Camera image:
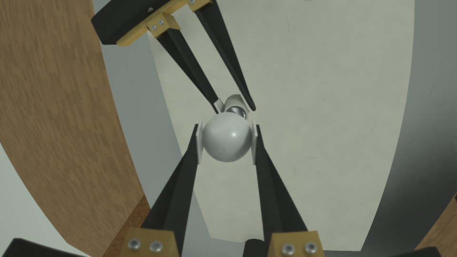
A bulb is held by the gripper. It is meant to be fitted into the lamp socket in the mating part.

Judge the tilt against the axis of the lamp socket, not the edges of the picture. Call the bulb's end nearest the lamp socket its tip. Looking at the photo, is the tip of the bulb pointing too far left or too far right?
It's pointing too far right.

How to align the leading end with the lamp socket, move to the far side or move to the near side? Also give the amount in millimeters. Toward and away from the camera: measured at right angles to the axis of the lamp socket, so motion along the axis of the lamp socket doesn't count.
0 mm
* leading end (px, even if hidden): [235, 116]
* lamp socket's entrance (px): [235, 115]
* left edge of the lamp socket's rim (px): [225, 114]
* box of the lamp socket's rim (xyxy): [225, 106, 246, 125]
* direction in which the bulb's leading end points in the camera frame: [0.18, -0.43, 0.88]
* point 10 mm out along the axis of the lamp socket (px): [235, 120]
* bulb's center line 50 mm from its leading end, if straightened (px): [230, 145]
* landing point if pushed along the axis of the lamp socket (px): [235, 115]
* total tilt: 5 degrees
